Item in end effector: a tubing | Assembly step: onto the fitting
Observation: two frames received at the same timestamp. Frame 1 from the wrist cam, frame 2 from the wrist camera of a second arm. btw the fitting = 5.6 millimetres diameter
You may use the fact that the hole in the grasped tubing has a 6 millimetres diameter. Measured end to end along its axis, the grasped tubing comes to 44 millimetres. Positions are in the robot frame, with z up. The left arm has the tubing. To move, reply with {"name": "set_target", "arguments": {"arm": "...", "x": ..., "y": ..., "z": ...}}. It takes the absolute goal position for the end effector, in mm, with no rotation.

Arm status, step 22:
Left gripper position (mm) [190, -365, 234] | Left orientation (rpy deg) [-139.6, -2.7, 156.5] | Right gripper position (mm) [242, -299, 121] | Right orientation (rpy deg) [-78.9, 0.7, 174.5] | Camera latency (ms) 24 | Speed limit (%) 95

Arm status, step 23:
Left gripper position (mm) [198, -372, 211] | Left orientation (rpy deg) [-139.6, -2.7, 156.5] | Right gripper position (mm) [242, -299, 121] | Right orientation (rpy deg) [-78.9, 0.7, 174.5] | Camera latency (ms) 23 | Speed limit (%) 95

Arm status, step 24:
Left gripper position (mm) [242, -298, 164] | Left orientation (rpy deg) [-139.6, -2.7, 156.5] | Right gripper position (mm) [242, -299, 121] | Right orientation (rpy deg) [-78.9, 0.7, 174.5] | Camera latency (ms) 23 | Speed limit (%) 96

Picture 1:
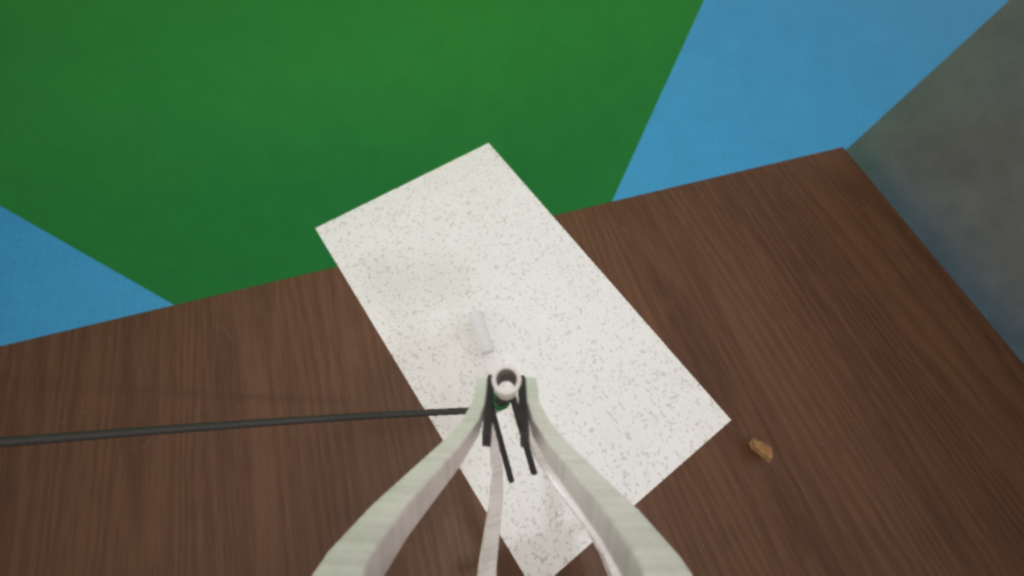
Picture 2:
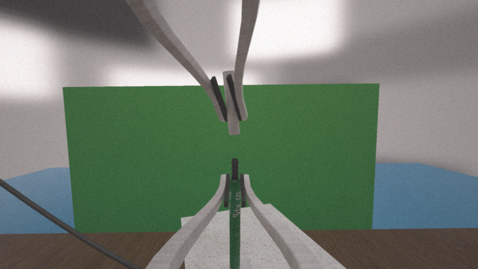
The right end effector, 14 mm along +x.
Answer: {"name": "set_target", "arguments": {"arm": "right", "x": 256, "y": -299, "z": 121}}
